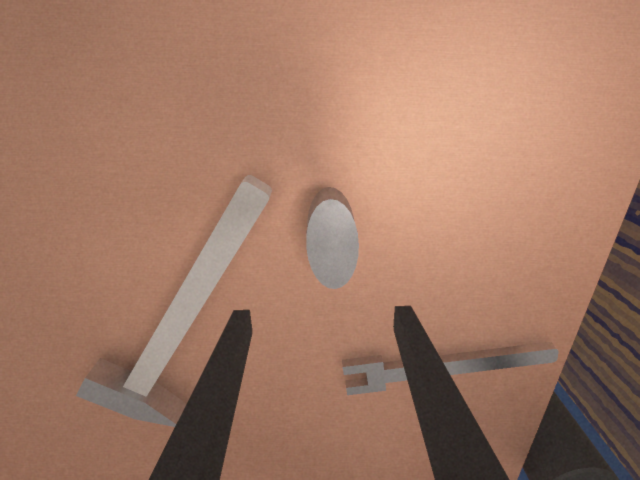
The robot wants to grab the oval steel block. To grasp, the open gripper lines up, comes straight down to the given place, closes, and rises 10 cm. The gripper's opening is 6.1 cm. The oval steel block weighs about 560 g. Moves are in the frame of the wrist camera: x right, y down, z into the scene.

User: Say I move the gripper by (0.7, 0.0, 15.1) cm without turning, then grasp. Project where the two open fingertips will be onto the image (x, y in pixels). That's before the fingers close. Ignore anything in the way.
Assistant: (293, 281) and (366, 279)

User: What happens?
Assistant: It slips out of the fingers as they lift.
